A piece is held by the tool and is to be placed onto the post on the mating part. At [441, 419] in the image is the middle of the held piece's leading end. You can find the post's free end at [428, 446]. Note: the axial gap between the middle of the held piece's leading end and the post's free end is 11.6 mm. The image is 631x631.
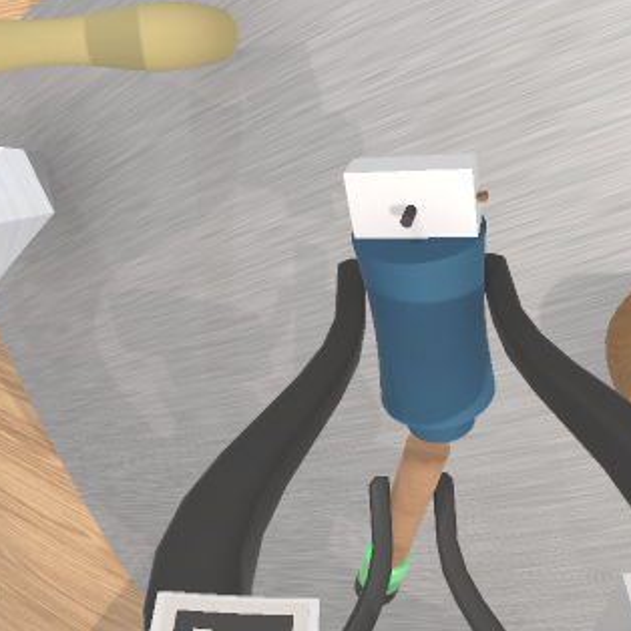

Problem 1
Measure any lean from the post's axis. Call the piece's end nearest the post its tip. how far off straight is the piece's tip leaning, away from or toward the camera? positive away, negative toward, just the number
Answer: -2°
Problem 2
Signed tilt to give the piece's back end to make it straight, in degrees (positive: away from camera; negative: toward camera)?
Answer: -2°
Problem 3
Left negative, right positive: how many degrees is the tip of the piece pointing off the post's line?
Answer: 18°
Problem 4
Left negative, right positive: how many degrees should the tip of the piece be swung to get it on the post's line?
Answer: -18°
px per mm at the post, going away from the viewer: 3.4
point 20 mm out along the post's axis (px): [447, 390]
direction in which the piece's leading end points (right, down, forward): [0.14, 0.88, 0.46]
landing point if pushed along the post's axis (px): [430, 450]
